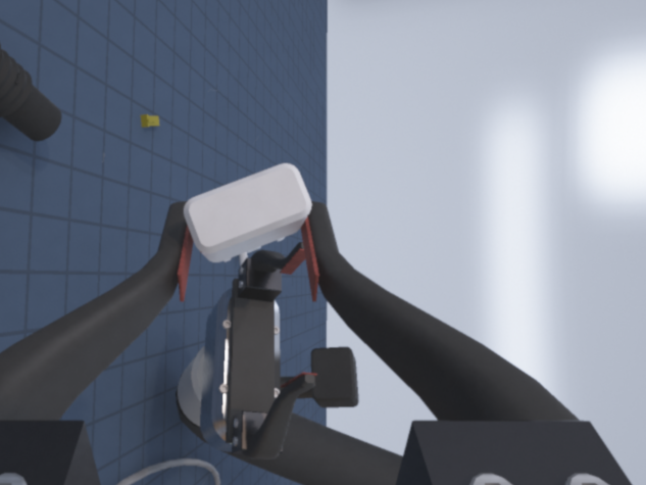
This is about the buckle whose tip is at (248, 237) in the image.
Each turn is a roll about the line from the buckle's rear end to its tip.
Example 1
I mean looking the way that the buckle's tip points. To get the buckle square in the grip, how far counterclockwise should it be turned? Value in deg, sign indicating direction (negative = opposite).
-21

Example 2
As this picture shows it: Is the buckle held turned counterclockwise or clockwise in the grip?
Counterclockwise

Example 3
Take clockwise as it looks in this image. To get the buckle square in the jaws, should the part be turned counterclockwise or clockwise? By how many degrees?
21° clockwise
